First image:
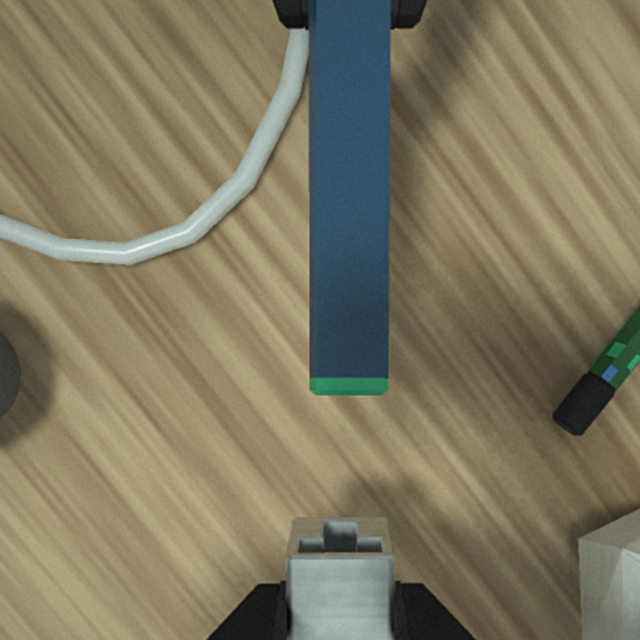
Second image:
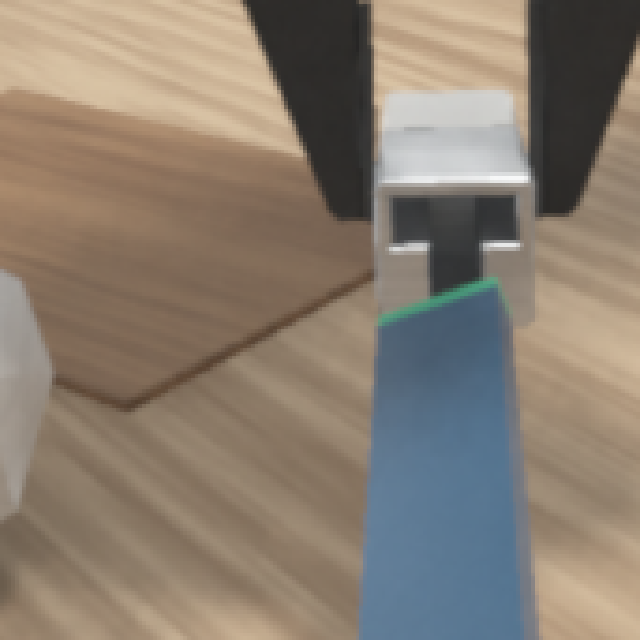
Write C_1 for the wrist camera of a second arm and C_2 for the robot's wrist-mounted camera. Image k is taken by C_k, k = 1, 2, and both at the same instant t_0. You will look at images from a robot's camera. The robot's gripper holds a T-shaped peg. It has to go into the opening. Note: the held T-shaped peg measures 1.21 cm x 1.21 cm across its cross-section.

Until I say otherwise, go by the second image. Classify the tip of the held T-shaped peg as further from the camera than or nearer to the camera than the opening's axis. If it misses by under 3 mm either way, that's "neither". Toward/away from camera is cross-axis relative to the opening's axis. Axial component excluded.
neither

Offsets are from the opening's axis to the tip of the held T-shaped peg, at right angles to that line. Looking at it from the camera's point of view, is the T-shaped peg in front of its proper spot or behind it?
behind

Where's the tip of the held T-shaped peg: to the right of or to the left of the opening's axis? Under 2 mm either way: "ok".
ok

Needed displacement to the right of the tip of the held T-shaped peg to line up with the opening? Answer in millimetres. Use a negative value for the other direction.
0.2

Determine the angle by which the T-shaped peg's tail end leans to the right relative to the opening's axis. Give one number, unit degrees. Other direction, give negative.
-1

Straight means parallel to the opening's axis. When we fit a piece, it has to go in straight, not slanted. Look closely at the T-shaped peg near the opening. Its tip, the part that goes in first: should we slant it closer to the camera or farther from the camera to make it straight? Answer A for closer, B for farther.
B

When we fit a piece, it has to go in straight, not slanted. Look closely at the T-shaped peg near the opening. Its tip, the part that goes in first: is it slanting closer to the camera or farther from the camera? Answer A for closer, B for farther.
A

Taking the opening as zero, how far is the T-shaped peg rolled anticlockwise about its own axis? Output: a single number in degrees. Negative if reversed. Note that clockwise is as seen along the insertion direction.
20

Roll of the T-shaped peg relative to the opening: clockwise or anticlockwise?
anticlockwise
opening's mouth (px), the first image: (340, 534)
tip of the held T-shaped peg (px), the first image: (340, 395)
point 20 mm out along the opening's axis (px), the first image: (339, 421)
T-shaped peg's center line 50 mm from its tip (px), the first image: (340, 86)
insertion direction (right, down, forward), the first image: [0.00, 0.97, 0.22]
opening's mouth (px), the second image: (455, 256)
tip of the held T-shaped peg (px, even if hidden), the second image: (458, 344)
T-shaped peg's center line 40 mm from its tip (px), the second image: (466, 596)
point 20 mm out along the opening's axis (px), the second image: (458, 313)
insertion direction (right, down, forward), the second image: [-0.01, -0.34, 0.94]
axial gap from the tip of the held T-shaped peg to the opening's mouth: 24.1 mm
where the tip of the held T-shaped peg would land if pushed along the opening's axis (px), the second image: (454, 272)
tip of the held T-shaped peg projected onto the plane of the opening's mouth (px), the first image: (340, 530)
